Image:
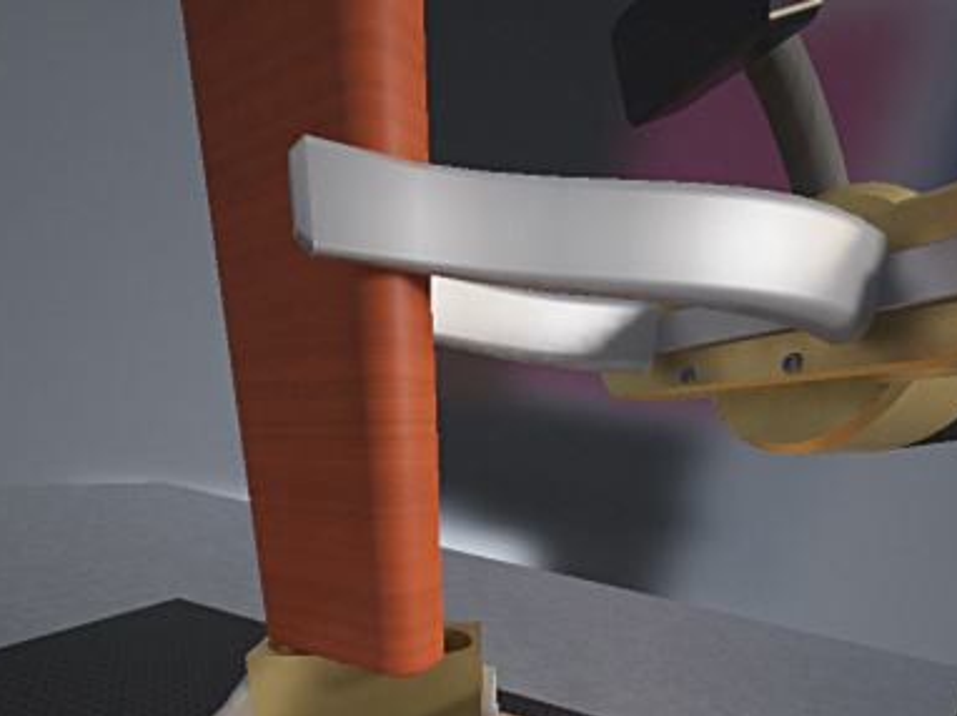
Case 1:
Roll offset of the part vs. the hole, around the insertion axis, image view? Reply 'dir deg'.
cw 32
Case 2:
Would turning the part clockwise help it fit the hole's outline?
No.
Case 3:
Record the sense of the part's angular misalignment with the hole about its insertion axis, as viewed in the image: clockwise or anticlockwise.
clockwise
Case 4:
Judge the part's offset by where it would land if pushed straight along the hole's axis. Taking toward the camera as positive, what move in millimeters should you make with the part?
-7 mm
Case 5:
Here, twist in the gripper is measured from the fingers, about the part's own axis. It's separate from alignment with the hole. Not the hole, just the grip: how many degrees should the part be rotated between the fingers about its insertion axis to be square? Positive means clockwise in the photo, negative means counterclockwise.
30°
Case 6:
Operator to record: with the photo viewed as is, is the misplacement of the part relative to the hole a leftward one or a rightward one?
Leftward
